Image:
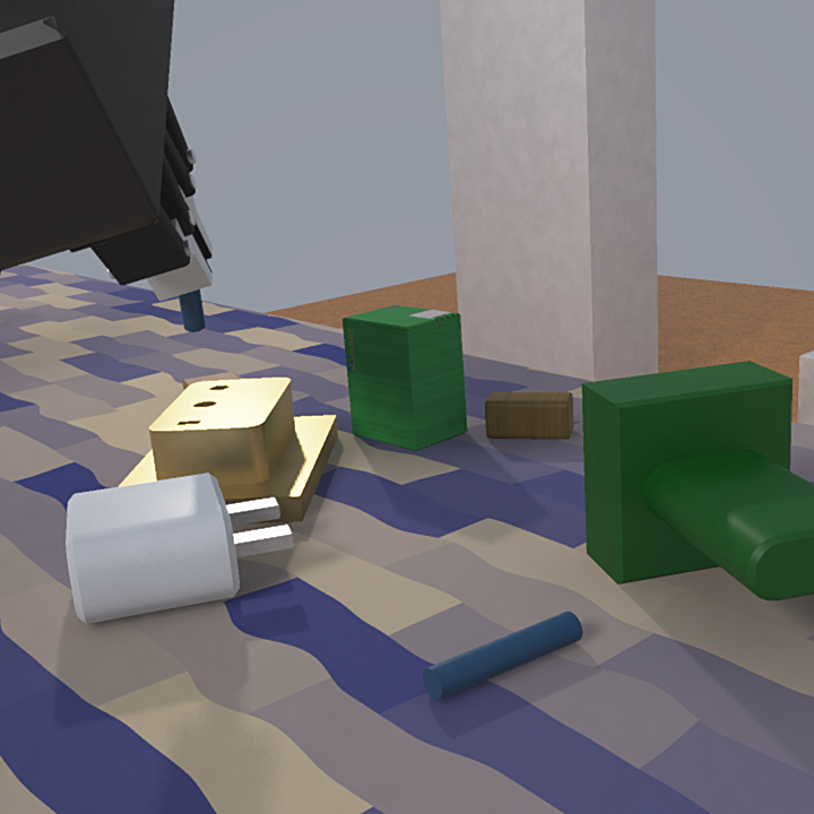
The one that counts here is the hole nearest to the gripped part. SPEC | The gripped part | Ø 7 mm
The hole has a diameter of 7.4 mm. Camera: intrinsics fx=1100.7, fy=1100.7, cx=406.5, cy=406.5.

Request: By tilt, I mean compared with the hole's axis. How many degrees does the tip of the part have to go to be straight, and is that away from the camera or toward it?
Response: 26.7°, toward the camera
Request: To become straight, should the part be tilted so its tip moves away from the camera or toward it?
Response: It should be tilted so its tip moves toward the camera.
